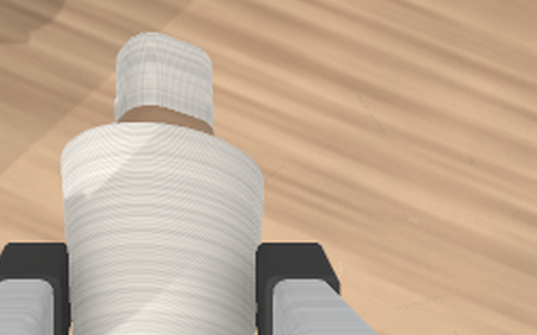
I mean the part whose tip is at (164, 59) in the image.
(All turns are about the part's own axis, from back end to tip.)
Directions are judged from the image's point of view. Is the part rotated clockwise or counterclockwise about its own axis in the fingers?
Clockwise
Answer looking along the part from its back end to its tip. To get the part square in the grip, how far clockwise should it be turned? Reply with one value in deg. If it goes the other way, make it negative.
-29
